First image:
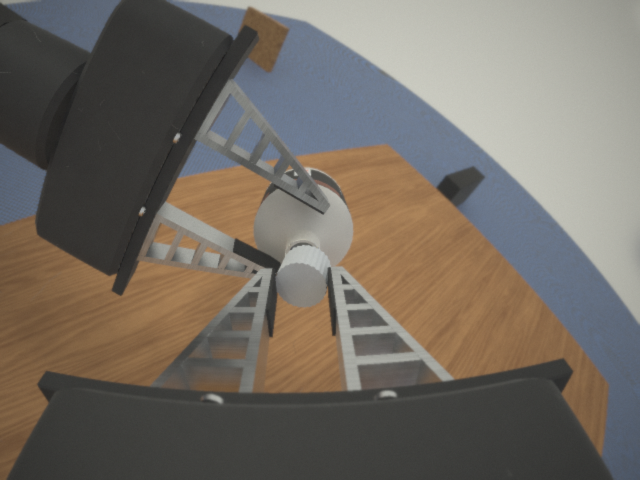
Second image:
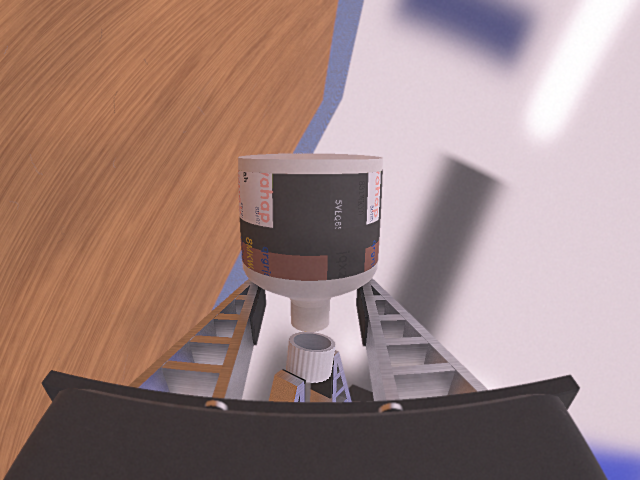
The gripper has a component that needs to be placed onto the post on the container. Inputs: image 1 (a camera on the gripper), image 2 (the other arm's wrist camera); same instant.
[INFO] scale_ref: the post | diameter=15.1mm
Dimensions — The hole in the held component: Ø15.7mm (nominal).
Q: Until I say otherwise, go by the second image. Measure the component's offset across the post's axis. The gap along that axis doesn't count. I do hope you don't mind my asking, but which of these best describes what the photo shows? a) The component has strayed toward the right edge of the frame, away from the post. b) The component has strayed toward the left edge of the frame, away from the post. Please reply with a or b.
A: a

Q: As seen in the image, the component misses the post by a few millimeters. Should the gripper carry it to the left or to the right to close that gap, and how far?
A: To the left, 0.8 mm

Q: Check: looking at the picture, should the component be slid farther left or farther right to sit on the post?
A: Farther left

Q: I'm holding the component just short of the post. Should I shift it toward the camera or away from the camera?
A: I should shift it toward the camera.

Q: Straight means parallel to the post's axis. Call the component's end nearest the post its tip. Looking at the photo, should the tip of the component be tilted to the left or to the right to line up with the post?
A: To the left.

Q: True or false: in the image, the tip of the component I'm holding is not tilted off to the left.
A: True

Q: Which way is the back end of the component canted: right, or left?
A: It's canted left.

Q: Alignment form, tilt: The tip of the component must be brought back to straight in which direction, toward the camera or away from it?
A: The tip must be brought back 7.4° toward the camera.

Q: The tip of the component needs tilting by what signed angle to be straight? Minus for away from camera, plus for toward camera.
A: +7.4°

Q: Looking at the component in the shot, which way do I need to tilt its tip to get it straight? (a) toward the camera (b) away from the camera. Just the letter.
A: a
